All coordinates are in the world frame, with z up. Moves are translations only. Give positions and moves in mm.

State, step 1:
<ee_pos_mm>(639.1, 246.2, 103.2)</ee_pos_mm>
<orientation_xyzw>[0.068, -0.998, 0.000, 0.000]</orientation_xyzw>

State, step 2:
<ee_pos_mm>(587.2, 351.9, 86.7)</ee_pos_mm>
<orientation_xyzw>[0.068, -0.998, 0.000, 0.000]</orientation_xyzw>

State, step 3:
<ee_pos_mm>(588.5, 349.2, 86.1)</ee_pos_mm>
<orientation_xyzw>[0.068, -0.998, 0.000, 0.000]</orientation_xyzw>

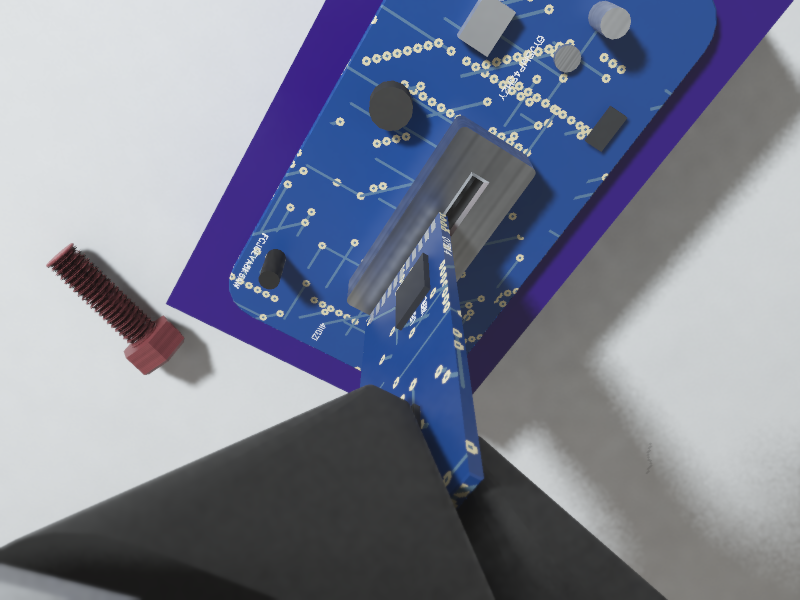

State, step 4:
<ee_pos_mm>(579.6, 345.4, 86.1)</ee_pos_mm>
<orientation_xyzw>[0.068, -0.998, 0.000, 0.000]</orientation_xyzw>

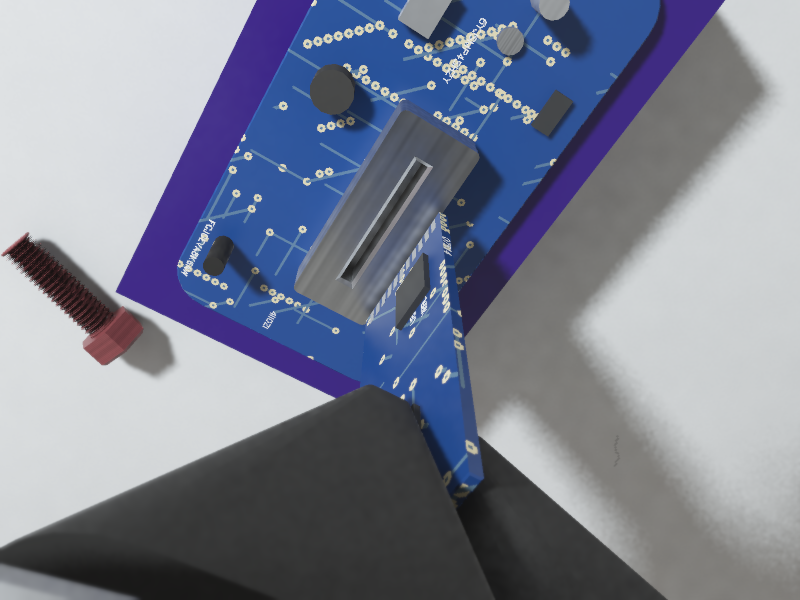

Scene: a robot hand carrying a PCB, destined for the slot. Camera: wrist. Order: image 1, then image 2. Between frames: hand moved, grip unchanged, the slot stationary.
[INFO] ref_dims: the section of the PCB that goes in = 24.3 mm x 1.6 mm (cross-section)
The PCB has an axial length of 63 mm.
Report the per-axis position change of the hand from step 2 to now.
(-7.6, -6.5, -0.6)

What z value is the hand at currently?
86.1 mm
